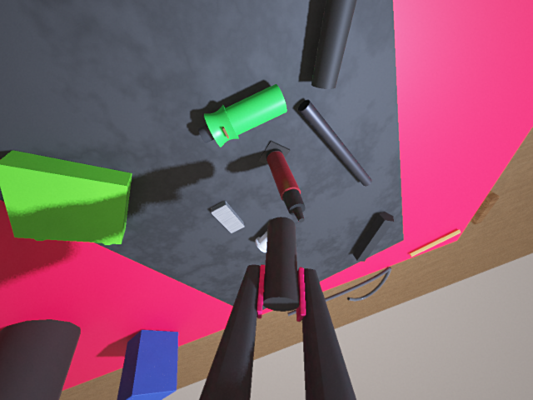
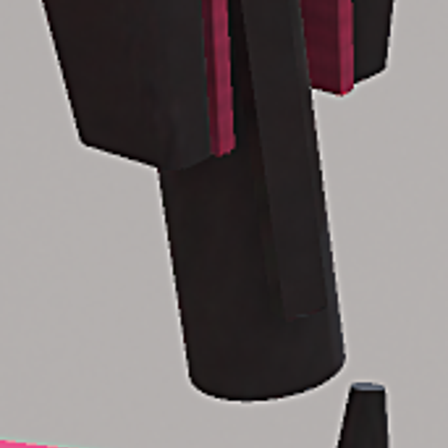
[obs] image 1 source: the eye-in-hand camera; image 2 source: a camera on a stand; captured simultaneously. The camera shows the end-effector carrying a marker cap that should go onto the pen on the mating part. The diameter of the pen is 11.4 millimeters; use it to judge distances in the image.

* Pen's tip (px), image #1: (301, 220)
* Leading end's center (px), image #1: (281, 225)
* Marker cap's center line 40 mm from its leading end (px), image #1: (280, 302)
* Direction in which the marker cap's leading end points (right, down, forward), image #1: [0.06, -0.69, 0.72]
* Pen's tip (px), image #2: (368, 386)
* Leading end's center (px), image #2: (267, 368)
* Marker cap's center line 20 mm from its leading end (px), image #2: (239, 169)
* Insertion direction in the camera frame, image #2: [-0.08, 0.98, 0.20]
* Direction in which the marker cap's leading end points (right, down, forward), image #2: [0.11, 0.91, 0.39]
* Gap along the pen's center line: 3.0 mm
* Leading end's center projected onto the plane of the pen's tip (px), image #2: (265, 399)
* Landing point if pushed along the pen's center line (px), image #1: (280, 221)
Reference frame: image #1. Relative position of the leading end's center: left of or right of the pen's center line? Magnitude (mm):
Left, 11.4 mm
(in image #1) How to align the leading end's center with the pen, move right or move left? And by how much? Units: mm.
Right, 11.4 mm
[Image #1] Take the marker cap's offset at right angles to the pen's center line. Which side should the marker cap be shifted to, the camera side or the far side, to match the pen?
The far side, 6.2 mm.
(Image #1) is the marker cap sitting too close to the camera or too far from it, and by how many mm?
too close to the camera, 6.2 mm
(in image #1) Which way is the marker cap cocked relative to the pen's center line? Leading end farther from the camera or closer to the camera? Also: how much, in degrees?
Farther, 7°
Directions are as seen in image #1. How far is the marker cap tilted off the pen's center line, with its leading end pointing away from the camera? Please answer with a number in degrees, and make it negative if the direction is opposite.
7
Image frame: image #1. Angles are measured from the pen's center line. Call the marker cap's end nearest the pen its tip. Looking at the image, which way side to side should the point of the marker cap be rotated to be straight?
Left
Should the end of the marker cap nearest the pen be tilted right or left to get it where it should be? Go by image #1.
left
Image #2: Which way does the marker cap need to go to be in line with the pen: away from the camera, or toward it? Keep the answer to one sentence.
It needs to go away from the camera.
